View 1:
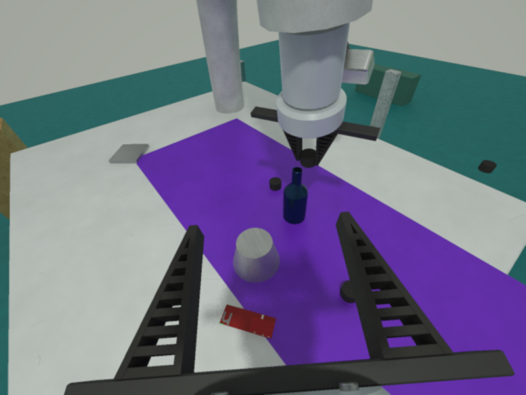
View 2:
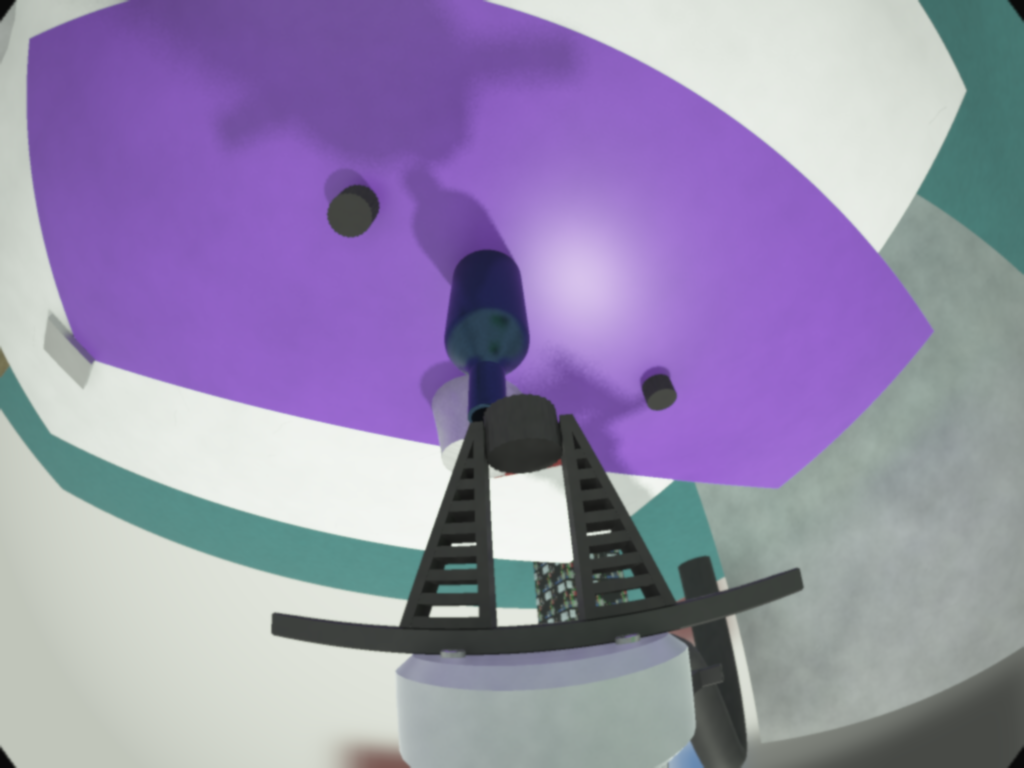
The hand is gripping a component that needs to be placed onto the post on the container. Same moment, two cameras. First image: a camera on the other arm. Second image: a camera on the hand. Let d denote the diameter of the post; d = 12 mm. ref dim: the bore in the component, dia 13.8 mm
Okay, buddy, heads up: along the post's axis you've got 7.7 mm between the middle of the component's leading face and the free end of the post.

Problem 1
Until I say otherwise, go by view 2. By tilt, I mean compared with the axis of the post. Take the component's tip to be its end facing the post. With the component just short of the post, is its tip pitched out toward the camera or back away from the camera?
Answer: Out toward the camera
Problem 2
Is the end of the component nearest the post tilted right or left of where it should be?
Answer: left
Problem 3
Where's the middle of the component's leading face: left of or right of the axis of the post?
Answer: Right
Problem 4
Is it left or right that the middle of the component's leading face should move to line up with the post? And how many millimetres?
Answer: 9.0 mm left
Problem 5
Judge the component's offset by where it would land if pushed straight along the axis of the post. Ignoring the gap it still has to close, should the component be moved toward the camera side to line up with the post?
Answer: No
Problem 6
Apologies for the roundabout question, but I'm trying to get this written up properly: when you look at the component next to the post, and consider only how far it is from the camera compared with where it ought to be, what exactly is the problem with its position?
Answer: It's too close to the camera
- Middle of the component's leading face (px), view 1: [308, 162]
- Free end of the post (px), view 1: [297, 169]
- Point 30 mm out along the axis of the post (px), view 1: [298, 147]
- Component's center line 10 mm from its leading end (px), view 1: [308, 155]
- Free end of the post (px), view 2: [487, 418]
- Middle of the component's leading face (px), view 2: [519, 415]
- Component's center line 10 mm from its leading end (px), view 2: [524, 448]
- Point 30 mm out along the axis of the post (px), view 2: [489, 509]
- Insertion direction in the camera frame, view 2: [-0.05, -0.70, 0.71]
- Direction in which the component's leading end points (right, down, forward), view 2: [-0.09, -0.78, 0.62]
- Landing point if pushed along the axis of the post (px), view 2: [518, 394]
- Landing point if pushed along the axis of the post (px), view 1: [307, 167]
